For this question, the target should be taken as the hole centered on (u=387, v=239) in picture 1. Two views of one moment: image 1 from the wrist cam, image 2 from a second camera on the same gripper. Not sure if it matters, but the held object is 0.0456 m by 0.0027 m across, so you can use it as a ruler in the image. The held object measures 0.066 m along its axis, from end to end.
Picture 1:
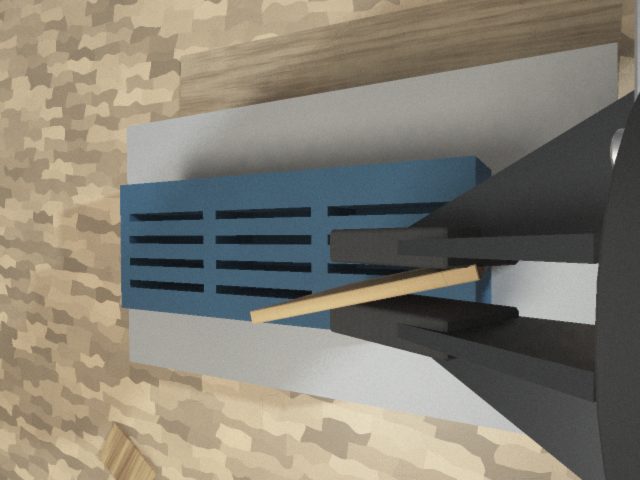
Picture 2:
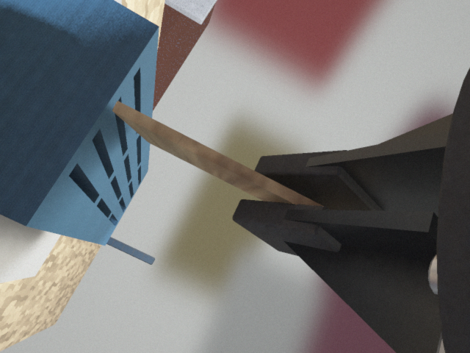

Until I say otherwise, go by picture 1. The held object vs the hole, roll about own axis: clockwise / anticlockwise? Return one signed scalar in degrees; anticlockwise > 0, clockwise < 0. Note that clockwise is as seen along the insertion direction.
14
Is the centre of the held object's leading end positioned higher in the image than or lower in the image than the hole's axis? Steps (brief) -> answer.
Leading end at (417, 273), hole at (387, 239)
Gap along the axis ≈ 5.1 mm
Pushed straight in, it lands at (421, 272)
Its miss has a component of 37.0 px toward the bottom of the picture
Scale that way ≈ 2.95 px/mm
Offset = 37.0 / 2.95 = 12.5 mm
=> lower
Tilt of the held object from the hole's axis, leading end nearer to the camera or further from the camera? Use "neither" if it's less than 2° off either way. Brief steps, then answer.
If it were straight, the held object would be seen about 17° from end-on
It's seen about 11° from end-on
Its back end leans 17 - 11 = 6° nearer to the camera, so its leading end points further from the camera
=> further
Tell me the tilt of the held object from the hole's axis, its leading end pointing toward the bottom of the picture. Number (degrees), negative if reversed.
0
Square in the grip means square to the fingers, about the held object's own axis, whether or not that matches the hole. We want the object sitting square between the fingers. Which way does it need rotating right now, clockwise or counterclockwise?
It needs rotating clockwise, by 14°.
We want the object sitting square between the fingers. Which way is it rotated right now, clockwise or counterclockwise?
Right now it's rotated counterclockwise, by 14°.
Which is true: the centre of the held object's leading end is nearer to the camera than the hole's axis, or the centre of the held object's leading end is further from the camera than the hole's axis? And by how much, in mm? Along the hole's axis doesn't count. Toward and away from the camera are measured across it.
10.0 mm nearer
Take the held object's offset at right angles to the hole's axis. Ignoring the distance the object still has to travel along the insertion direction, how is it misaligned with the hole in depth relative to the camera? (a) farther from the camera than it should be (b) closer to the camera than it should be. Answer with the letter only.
b
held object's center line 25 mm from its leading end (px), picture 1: (400, 279)
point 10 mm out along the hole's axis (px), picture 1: (377, 240)
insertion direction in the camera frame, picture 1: [0.47, -0.02, 0.88]
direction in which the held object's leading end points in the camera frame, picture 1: [0.38, 0.00, 0.92]
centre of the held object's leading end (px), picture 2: (136, 126)
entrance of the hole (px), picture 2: (105, 158)
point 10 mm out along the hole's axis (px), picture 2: (133, 173)
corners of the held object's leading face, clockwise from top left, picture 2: (117, 100), (151, 135), (147, 142), (111, 110)
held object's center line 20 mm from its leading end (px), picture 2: (195, 156)
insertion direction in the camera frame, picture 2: [-0.88, -0.46, -0.14]
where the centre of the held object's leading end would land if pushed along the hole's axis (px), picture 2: (120, 117)
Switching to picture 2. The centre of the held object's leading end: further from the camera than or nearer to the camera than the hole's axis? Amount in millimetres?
8.8 mm nearer
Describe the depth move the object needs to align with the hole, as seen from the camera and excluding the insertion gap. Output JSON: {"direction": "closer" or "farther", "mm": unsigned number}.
{"direction": "farther", "mm": 8.8}
